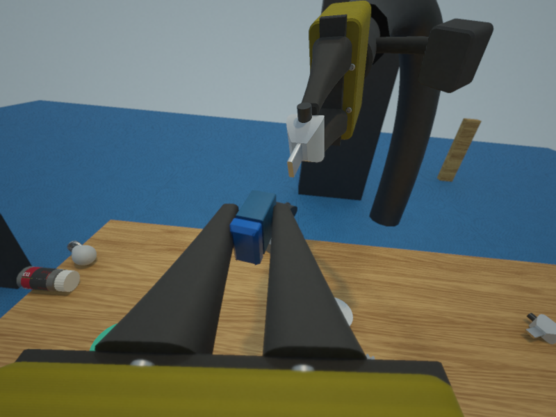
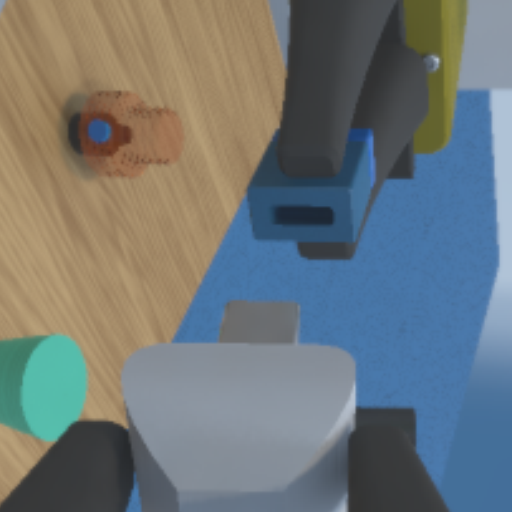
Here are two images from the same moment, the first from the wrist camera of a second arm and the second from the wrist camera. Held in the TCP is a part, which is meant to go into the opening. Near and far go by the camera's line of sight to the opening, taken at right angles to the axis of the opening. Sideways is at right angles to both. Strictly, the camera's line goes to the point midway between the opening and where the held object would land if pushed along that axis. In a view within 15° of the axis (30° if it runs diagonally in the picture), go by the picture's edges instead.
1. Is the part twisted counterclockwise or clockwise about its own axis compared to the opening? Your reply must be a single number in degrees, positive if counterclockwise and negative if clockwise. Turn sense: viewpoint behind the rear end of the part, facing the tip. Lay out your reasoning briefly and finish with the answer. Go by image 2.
Across its tip, its midline runs from [227, 308] to [298, 310]
Matched to the opening, that would run from [227, 311] to [298, 307]
So it's rolled about 5° clockwise
=> -5
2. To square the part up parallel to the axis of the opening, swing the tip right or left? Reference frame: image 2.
Right
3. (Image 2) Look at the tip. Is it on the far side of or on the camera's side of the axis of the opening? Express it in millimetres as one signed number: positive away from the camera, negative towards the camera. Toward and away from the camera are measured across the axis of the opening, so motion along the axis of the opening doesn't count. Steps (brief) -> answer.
Image 2: tip at [263, 309], opening at [301, 215]
Image 1: tip at [290, 169], opening at [264, 208]
Let g be the gap along the axis, d the offset away from image 2's camera, and s the offset to the right in image 2
s ≈ 0.0 mm
In image 2 it looks 15.7 mm out along the axis: 0.54 g + 0.84 d = 15.7
In image 1 it looks 26.7 mm out along the axis: 0.68 g - 0.55 d + 0.49 s = 26.7
Solving: g = 35.8 mm, d = -4.3 mm
=> -4.3
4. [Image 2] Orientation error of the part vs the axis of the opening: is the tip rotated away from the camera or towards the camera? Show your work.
Tip at [263, 309]
30 mm back along its center line: [246, 426]
If it were straight, that would be at [210, 439]
The difference has a component of 22.1 px towards the camera
At about 5.11 px/mm, that's 22.1 / 5.11 = 4.3 mm
Its rear end leans asin(4.3 / 30) = 8° that way, so its tip points away from the camera
=> Away
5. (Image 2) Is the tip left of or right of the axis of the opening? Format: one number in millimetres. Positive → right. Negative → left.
0.0
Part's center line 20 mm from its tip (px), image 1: [300, 149]
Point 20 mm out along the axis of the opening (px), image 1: [276, 186]
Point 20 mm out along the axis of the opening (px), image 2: [277, 274]
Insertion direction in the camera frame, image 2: [0.18, -0.68, 0.71]
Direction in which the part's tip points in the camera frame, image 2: [0.01, -0.62, 0.78]
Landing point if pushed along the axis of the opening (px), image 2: [308, 197]
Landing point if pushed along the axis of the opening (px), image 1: [272, 207]
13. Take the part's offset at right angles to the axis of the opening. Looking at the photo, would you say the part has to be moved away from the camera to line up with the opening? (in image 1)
Yes
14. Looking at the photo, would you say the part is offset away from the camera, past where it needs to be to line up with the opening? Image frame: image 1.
No
